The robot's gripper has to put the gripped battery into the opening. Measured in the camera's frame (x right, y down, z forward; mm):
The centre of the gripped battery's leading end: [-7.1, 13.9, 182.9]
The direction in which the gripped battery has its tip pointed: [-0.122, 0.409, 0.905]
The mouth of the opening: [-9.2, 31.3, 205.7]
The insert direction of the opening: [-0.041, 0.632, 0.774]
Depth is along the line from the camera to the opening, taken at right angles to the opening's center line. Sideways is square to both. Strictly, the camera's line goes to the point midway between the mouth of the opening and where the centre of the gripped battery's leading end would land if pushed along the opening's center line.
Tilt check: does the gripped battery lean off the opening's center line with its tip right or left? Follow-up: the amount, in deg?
Left, 5 degrees
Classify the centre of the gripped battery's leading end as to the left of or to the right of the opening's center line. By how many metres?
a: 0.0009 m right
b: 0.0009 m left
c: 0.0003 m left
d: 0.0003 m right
a
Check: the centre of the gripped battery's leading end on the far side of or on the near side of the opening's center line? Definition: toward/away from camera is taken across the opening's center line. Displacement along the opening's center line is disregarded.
Near side
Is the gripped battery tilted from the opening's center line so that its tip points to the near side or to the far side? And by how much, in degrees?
Far side, 15 degrees
